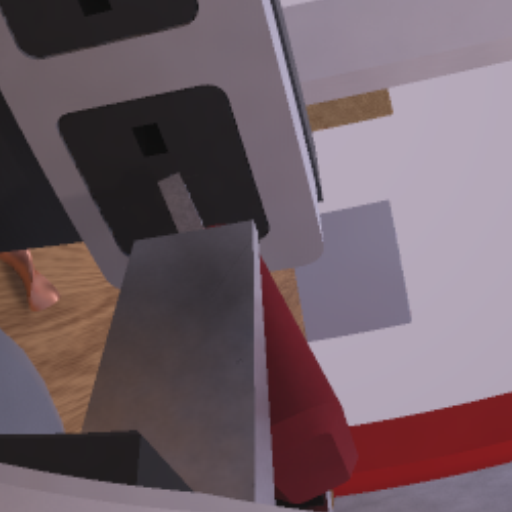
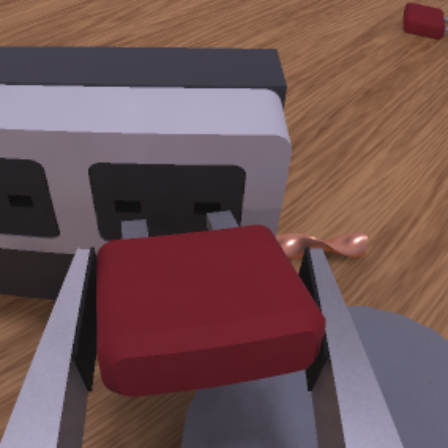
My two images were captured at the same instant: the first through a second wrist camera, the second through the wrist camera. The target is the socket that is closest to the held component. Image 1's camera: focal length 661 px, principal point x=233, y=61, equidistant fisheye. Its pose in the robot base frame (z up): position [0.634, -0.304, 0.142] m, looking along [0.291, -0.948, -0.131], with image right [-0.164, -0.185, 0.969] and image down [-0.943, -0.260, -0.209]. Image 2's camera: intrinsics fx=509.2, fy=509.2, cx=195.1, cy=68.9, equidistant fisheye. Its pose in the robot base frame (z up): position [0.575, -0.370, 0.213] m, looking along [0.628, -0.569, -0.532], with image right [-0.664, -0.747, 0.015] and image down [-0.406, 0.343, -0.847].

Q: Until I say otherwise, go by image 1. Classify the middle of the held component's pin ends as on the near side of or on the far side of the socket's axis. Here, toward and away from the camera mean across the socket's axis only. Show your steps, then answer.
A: Image 1: tip at x=190, y=220, socket at x=168, y=182
Image 2: tip at x=176, y=222, socket at x=167, y=207
Let g be the gap along the axis, d the offset away from image 1's camera, and s the offset to the right in image 1
s ≈ 4.9 mm
In image 1 it looks 6.6 mm out along the axis: 0.68 g + 0.73 d - 0.02 s = 6.6
In image 2 it looks 2.5 mm across the axis (right is positive): 0.95 d + 0.3 s = 2.5
Solving: g = 8.7 mm, d = 1.1 mm
Answer: Far side

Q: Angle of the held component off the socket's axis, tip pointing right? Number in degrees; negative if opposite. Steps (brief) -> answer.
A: Tip at x=190, y=220
50 mm back along its center line: x=302, y=458
If it were straight, that would be at x=174, y=471
The difference has a component of 130.1 px right
At about 7.05 px/mm, that's 130.1 / 7.05 = 18.5 mm
Its back end leans asin(18.5 / 50) = 22° that way, so its tip points left
Answer: -22

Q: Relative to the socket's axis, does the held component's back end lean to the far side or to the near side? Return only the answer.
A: Far side
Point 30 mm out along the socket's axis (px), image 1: x=154, y=305
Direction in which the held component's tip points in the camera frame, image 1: [-0.36, -0.56, 0.75]
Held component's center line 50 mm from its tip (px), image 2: x=215, y=356
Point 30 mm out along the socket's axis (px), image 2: x=162, y=299
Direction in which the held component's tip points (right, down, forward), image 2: [-0.17, -0.21, 0.96]
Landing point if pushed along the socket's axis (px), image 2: x=177, y=197
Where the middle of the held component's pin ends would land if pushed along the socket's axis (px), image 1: x=192, y=188

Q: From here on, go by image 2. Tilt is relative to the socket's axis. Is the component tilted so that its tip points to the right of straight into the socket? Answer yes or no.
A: no

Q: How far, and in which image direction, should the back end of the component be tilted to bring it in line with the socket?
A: 9° to the left

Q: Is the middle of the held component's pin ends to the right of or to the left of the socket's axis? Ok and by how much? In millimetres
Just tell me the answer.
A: Right, 2.5 mm

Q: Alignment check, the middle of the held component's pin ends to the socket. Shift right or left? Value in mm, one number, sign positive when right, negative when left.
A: -2.5
